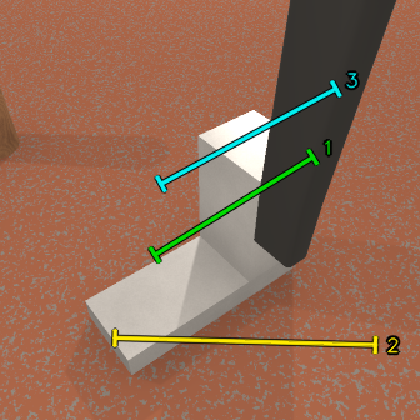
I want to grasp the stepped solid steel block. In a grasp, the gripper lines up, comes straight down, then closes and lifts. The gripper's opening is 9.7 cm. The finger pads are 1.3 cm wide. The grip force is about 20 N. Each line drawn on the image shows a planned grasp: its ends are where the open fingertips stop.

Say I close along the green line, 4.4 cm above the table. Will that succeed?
Yes
